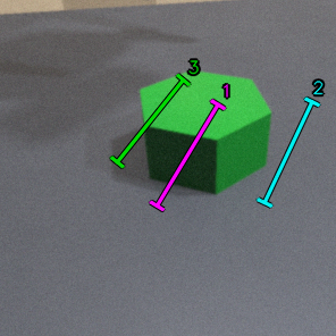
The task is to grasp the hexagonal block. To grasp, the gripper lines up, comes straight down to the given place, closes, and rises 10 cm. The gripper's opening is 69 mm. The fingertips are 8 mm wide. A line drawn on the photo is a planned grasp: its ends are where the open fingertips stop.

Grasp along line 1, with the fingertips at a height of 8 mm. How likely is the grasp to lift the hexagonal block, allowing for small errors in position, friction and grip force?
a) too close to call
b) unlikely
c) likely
c
